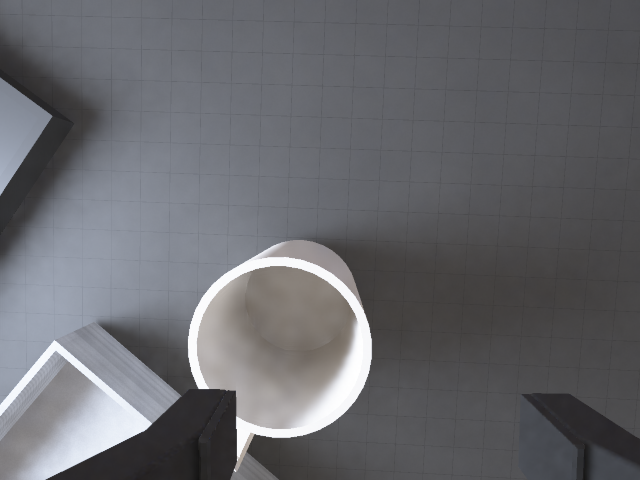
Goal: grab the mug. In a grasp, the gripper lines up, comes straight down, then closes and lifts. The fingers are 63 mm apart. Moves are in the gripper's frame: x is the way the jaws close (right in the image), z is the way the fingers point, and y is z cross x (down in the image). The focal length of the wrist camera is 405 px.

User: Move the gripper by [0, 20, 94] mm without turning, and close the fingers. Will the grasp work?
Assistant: Yes
